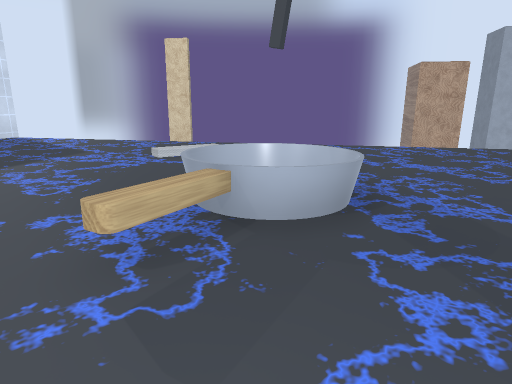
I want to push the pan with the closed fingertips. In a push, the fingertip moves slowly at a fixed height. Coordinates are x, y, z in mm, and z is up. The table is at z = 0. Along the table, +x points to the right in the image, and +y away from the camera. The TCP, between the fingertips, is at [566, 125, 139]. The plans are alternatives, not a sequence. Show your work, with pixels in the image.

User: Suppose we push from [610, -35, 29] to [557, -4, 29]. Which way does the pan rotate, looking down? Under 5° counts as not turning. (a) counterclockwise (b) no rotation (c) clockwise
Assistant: Center of mass: [267, 183]
Path: [354, 187] to [271, 177]
Looking along the push, its line passes 45 mm left of the center of mass.
Pushing on the left turns it clockwise.
Answer: c

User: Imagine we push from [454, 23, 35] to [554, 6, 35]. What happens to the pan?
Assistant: Center of mass: [267, 183]
Path: [143, 162] to [266, 166]
Looking along the push, its line passes 42 mm right of the center of mass.
Pushing on the right turns it counterclockwise.
Answer: It slides, and turns counterclockwise by about 35° (seen from above).

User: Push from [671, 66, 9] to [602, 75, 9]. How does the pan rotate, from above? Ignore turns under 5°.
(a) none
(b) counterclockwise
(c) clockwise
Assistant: Center of mass: [267, 183]
Path: [386, 184] to [312, 181]
Looking along the push, its line passes 33 mm right of the center of mass.
Pushing on the right turns it counterclockwise.
Answer: b
